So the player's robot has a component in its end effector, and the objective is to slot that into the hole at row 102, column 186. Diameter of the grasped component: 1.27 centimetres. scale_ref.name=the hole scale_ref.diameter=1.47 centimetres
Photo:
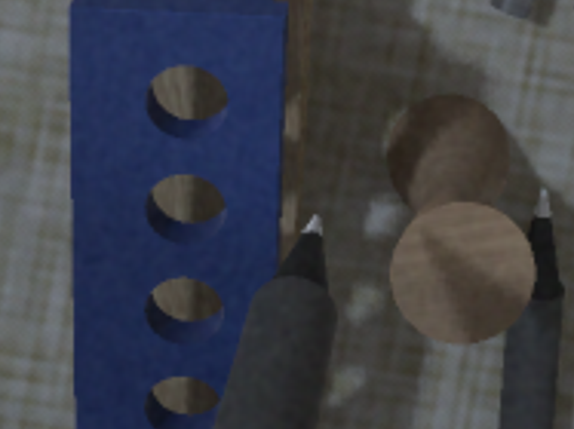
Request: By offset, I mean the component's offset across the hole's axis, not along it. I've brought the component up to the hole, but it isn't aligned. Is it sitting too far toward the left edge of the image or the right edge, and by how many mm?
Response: The right edge, 25.5 mm
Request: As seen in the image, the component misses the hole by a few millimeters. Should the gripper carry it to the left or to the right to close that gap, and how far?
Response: To the left, 25.5 mm
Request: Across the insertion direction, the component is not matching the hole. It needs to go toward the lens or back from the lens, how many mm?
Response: Toward the lens, 1.5 mm.
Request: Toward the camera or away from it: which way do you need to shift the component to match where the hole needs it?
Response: Toward
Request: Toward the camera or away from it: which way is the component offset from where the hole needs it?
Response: Away
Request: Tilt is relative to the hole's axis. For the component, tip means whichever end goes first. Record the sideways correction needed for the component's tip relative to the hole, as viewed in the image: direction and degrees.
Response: Left, 5°
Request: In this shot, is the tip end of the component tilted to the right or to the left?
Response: It's tilted to the right.
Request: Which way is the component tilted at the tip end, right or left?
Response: Right
